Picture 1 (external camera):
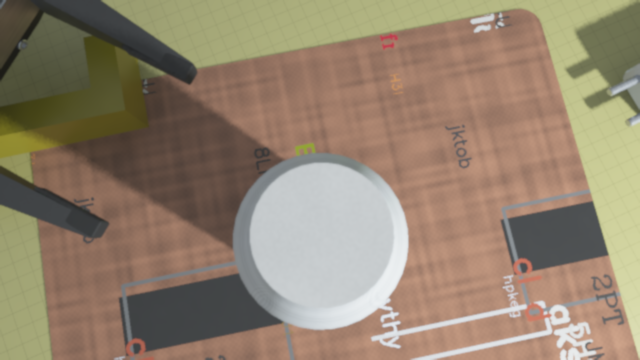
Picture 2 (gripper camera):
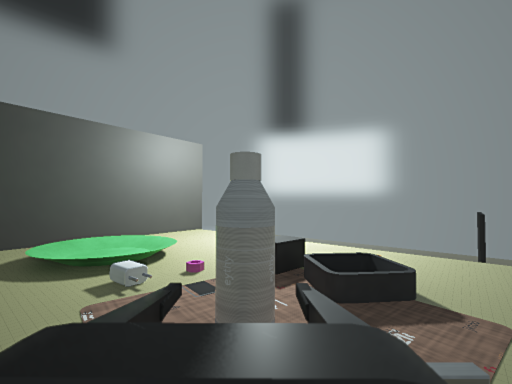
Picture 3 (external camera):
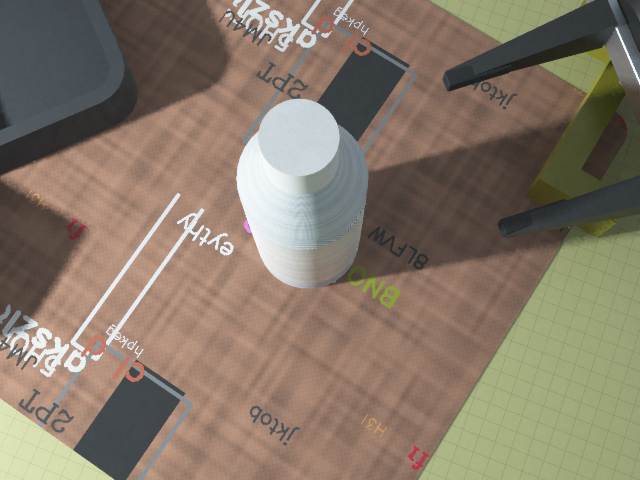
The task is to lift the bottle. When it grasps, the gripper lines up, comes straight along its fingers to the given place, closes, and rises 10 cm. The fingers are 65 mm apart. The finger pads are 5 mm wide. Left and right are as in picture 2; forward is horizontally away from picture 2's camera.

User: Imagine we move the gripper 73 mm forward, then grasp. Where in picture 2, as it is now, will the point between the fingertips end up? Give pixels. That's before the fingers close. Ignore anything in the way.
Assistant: (244, 259)

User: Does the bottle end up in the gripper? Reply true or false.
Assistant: true

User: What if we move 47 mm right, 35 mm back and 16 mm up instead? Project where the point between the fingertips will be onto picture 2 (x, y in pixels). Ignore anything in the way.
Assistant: (339, 279)

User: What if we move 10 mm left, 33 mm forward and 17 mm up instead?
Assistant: (227, 248)
